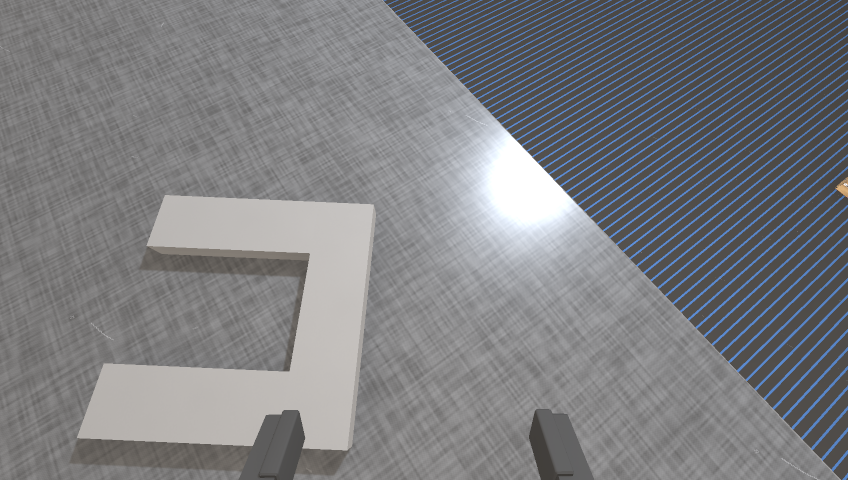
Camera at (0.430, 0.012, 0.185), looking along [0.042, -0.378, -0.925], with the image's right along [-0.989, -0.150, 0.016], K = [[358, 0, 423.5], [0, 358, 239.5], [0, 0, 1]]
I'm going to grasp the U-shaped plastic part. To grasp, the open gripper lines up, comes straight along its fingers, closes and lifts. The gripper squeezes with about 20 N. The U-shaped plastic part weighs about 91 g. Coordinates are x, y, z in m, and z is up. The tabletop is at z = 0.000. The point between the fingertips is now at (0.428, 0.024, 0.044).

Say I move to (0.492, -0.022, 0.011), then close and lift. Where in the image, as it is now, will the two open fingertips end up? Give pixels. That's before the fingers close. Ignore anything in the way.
(222, 291) and (385, 292)

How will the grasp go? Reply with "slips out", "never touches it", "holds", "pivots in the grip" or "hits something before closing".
holds

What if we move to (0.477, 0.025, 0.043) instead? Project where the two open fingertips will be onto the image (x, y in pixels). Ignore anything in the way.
(169, 403) and (393, 403)
